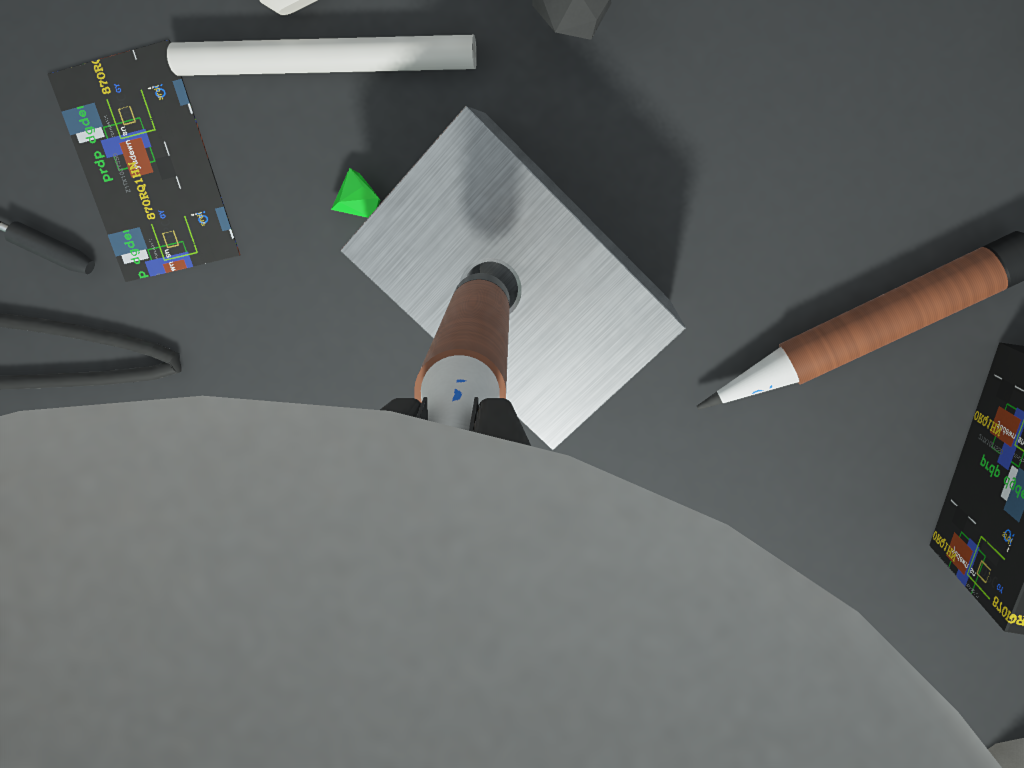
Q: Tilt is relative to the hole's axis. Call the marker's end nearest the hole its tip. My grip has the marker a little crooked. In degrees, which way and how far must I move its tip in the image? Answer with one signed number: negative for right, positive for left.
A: -5°
